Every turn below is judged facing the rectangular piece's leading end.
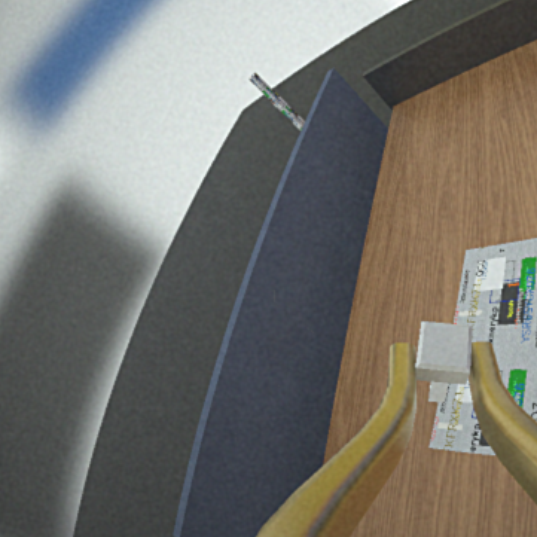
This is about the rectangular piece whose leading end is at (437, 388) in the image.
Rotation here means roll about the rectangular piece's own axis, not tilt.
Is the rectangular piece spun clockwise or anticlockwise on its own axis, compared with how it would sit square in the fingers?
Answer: Anticlockwise
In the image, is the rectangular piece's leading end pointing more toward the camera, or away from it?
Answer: Away
